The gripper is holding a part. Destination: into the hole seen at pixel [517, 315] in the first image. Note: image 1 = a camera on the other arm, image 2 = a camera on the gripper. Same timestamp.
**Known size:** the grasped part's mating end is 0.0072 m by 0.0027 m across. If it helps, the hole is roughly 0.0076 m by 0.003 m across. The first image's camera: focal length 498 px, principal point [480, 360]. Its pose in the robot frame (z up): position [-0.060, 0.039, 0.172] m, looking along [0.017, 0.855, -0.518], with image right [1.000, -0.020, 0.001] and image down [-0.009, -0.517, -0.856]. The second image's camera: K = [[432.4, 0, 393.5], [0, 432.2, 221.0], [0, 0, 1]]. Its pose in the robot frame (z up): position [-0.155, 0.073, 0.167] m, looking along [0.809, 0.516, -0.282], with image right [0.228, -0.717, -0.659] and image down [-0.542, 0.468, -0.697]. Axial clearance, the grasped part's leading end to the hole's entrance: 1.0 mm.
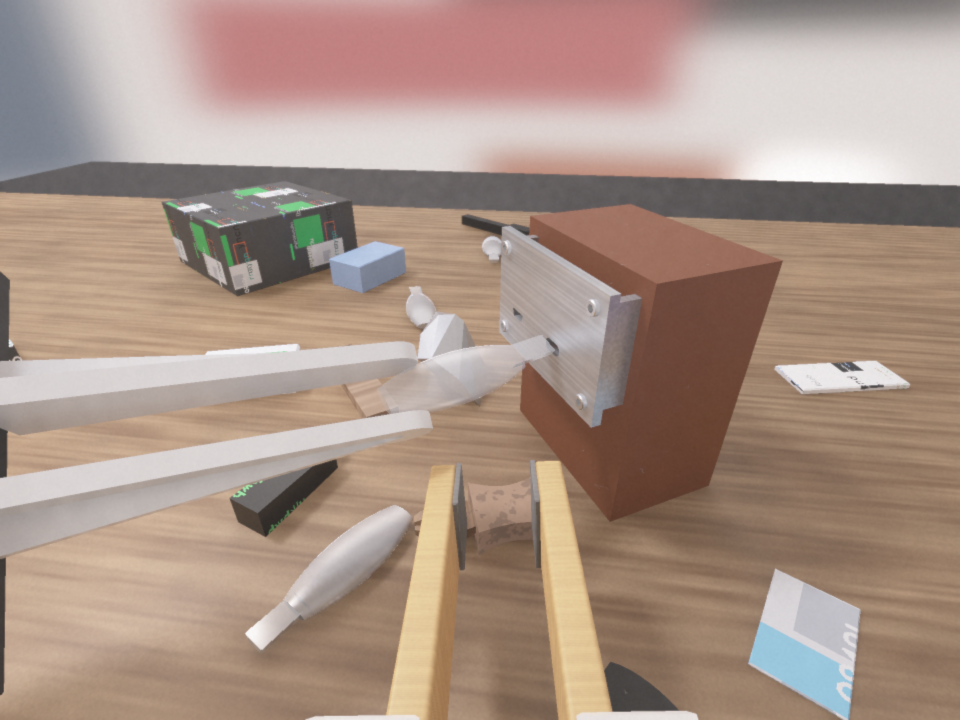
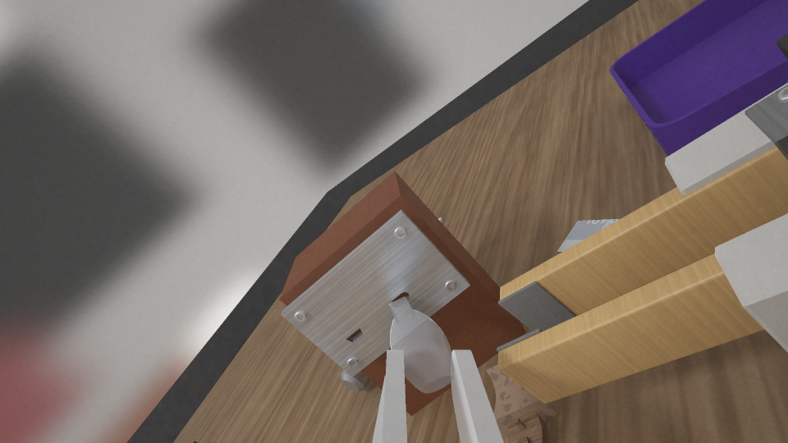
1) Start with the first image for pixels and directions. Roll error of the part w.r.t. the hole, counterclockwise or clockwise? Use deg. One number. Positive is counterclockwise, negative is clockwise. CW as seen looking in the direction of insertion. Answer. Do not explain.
-19

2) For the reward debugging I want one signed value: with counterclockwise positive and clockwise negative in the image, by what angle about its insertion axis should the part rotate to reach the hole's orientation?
19°

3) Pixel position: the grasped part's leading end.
[547, 345]

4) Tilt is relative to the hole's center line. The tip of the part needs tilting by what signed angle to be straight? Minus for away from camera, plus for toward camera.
+9°

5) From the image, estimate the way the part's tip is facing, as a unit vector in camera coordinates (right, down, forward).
[0.84, -0.29, 0.46]

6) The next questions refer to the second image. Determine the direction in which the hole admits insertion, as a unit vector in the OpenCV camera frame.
[-0.05, -0.33, 0.94]

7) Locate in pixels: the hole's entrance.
[355, 336]

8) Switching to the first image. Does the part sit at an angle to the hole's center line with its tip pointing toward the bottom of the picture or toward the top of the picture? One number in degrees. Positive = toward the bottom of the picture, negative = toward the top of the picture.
-6

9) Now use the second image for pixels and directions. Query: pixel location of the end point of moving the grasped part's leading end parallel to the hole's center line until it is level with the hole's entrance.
[397, 301]

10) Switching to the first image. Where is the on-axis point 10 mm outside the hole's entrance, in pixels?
[491, 320]

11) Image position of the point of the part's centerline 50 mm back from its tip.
[400, 396]

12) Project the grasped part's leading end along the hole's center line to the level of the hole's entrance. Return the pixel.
[550, 344]

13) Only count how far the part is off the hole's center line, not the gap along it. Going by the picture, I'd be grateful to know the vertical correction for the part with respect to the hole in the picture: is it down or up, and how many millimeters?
Up, 11.5 mm

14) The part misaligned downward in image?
Yes

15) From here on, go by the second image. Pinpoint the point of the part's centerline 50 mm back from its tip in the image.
[433, 374]

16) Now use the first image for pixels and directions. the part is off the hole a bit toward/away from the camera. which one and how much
toward, 19.6 mm

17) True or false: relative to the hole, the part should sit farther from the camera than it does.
True

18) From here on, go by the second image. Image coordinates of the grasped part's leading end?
[398, 303]
